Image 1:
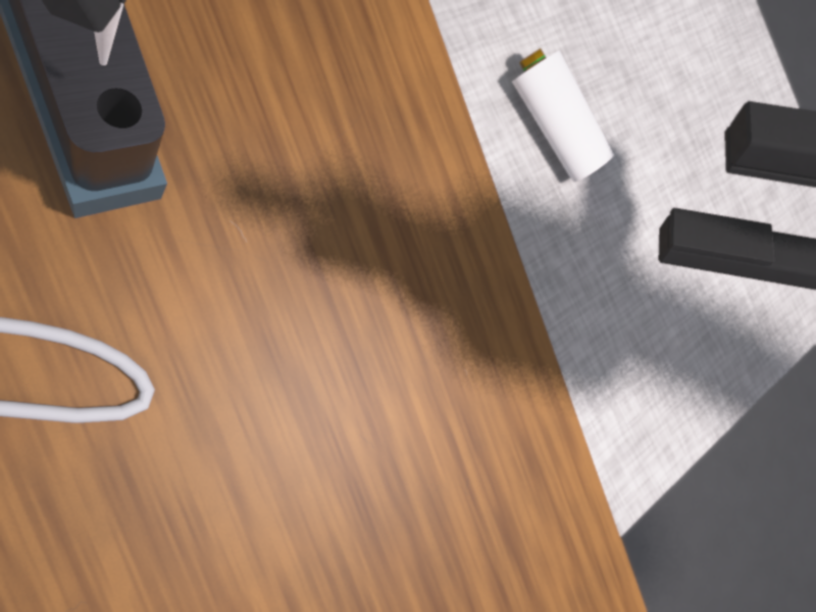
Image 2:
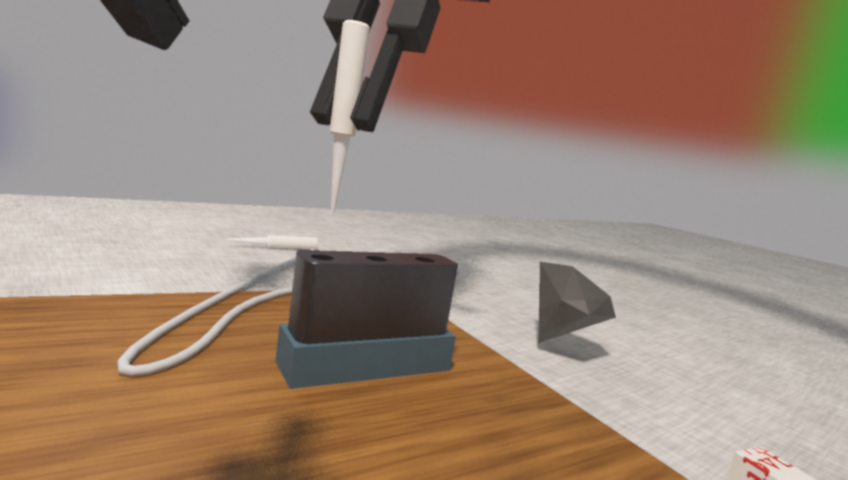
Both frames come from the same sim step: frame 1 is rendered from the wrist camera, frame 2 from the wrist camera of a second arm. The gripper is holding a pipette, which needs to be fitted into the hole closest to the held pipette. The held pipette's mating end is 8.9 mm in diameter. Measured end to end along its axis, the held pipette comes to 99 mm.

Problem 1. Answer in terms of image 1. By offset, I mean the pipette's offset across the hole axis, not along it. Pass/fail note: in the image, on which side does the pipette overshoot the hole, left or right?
Left
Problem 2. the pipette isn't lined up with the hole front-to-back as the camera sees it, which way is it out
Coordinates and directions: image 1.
back, away from the camera
